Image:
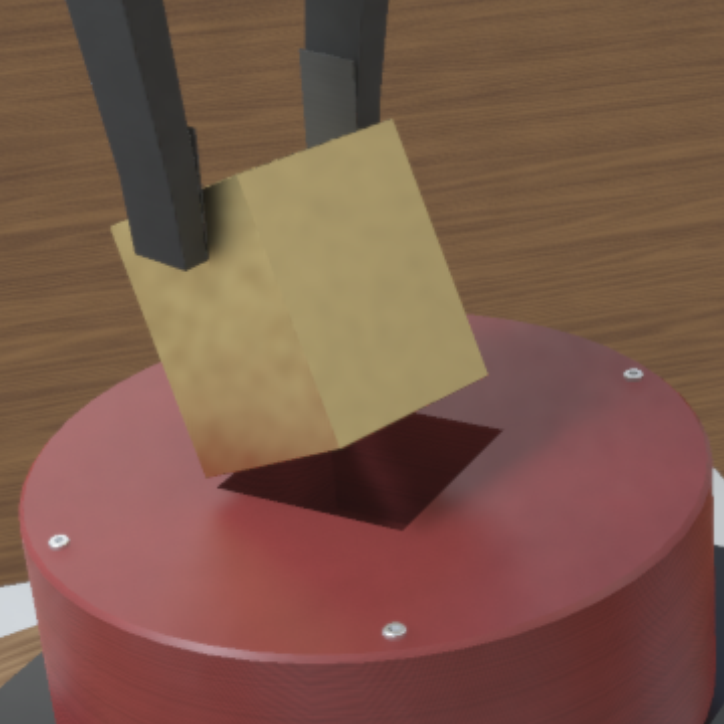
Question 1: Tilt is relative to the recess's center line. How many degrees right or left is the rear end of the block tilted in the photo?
14.9° left.

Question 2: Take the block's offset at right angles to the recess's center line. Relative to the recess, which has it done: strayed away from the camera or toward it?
toward

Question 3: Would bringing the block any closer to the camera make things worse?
Yes

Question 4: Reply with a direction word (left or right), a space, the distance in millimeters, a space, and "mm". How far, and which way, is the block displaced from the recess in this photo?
left 3.1 mm

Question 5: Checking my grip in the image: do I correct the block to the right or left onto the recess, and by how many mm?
Right, 3.1 mm

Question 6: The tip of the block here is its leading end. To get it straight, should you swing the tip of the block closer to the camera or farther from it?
farther

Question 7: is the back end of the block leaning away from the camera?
yes

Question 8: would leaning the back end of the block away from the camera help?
no
